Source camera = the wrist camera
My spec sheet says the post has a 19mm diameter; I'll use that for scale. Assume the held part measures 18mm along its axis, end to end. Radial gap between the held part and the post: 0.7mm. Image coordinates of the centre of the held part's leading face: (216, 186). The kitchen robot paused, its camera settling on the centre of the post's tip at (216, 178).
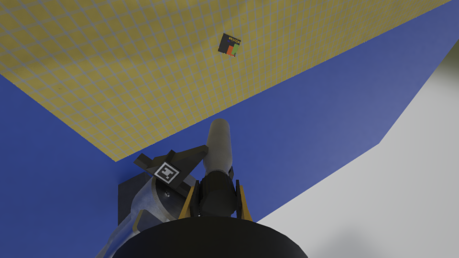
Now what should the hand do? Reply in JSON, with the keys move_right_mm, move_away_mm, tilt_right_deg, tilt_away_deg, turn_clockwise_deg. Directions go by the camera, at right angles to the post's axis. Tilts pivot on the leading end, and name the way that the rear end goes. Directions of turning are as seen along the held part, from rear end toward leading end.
{"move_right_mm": -0.1, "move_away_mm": -0.2, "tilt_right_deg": -8, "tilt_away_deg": 0, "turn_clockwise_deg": 0}

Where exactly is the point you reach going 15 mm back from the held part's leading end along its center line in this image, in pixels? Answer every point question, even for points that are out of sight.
(218, 201)

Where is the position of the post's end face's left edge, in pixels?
(204, 178)

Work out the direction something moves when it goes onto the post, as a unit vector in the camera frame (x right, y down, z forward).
[-0.03, -0.35, 0.94]

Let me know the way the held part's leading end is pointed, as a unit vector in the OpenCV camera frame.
[-0.18, -0.35, 0.92]

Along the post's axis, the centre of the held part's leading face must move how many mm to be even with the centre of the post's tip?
8.6 mm

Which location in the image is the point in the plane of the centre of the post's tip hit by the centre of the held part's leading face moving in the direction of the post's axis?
(216, 179)

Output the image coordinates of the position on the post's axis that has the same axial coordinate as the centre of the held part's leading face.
(216, 186)

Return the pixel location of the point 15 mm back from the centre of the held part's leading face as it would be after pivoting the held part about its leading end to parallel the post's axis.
(215, 201)
